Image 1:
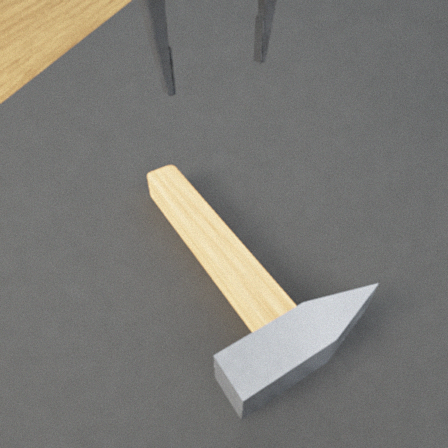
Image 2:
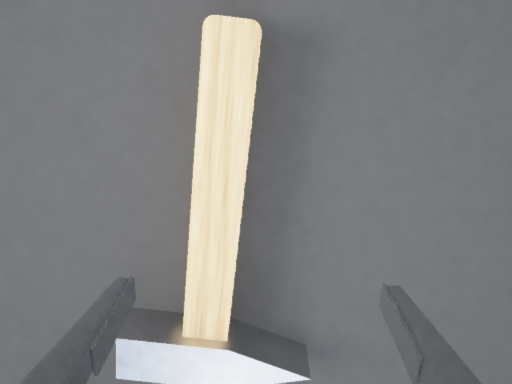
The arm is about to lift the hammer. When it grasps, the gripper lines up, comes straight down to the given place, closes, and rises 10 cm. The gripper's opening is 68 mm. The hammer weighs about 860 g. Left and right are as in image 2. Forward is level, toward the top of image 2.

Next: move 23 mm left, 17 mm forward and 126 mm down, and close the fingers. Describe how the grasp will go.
It swings in the fingers, since they grip too far from its center of mass.

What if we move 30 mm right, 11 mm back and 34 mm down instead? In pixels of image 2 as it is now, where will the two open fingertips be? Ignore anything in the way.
[246, 263] and [434, 269]

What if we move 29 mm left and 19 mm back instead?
[45, 342] and [275, 349]

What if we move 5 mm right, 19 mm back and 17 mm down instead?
[169, 308] and [374, 314]

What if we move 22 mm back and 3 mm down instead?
[145, 345] and [370, 352]
